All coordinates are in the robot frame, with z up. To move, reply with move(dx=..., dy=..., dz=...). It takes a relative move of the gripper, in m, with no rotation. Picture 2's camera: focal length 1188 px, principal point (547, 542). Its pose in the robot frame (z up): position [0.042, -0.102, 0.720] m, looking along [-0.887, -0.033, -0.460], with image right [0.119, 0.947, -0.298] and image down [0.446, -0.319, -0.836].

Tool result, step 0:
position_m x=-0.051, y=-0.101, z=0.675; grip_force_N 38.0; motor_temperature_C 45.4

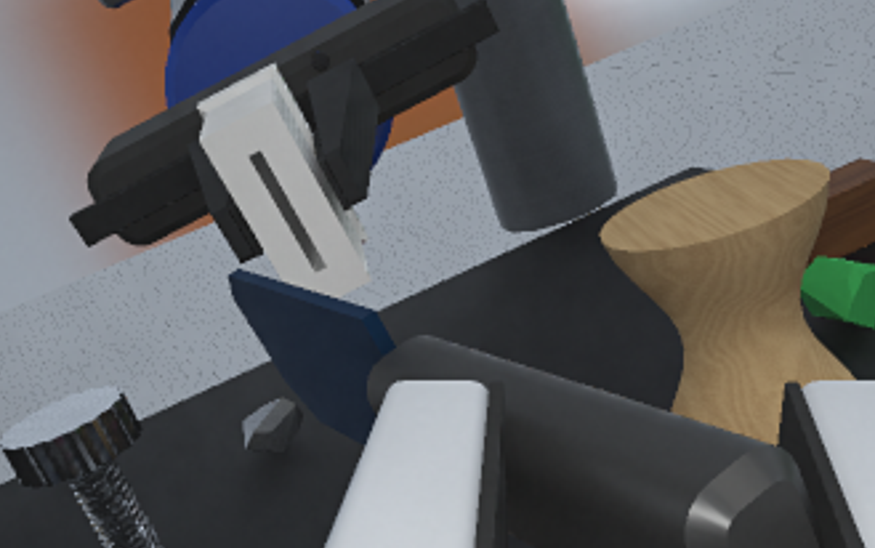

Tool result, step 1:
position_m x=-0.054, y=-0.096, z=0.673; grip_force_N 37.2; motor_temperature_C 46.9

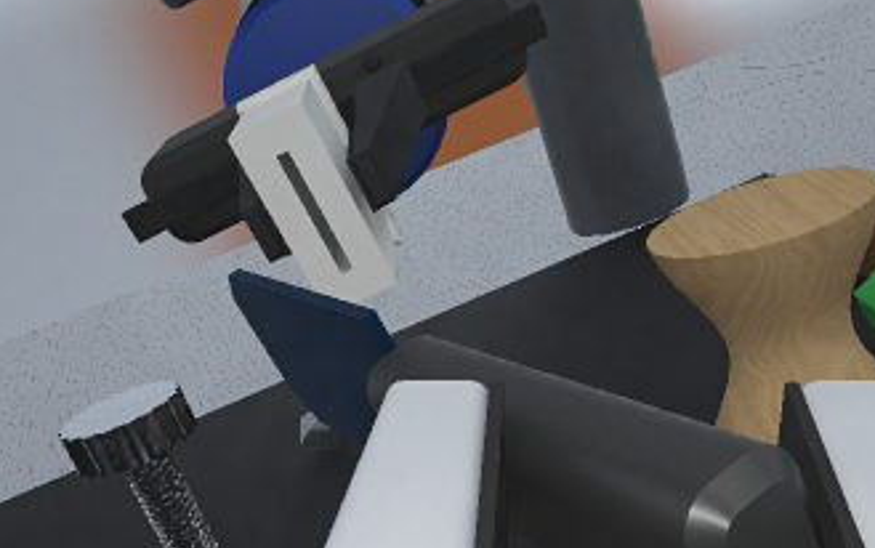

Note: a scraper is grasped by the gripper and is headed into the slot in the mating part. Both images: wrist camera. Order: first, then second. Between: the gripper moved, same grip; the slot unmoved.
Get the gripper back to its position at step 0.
move(dx=0.003, dy=-0.005, dz=0.002)
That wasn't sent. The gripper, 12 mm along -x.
move(dx=-0.012, dy=0.000, dz=0.000)
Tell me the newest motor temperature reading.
46.9 C
